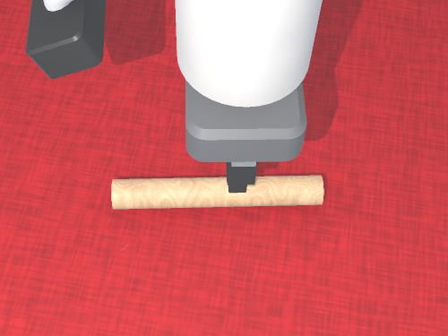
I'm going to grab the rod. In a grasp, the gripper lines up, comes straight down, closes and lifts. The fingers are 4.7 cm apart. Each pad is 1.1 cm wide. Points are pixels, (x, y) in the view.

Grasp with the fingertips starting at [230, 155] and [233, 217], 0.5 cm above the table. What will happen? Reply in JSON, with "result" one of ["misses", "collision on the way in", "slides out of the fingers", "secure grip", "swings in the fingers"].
{"result": "secure grip"}
